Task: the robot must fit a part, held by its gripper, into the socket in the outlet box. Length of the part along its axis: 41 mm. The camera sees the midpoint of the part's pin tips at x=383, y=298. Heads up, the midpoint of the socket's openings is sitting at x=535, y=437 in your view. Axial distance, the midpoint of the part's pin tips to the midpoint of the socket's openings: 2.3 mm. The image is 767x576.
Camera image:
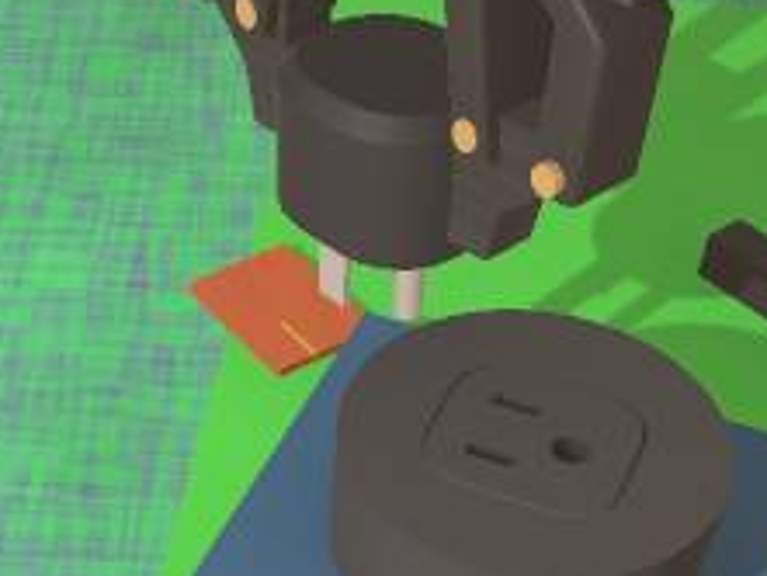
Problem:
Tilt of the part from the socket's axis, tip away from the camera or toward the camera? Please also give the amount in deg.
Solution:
Toward, 2 degrees

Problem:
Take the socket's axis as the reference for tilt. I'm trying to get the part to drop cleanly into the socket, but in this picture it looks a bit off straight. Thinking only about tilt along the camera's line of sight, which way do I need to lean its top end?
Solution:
Toward the camera

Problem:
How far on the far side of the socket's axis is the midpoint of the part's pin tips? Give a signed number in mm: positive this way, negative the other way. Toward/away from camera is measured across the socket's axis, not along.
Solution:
27

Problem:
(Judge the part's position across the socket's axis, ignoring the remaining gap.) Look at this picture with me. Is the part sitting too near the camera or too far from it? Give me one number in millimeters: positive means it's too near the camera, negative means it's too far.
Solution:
-27 mm

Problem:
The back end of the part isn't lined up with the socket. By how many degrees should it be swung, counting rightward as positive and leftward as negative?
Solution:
+3°

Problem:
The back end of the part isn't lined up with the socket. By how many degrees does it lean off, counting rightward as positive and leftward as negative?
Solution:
-3°

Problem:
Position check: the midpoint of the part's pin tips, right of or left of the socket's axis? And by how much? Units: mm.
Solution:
Left, 27 mm

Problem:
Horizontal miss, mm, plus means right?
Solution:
-27 mm

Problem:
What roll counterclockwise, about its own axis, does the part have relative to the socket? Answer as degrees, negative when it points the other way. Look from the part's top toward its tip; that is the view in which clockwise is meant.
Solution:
-26

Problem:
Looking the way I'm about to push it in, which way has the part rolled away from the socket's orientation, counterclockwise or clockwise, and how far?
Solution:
Clockwise, 26°.

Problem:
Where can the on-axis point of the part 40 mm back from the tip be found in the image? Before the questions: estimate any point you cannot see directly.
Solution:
x=394, y=68

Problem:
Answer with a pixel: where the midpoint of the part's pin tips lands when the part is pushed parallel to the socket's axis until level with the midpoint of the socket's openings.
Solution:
x=382, y=309

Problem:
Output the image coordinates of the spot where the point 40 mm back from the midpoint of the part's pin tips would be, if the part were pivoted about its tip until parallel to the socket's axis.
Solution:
x=405, y=75
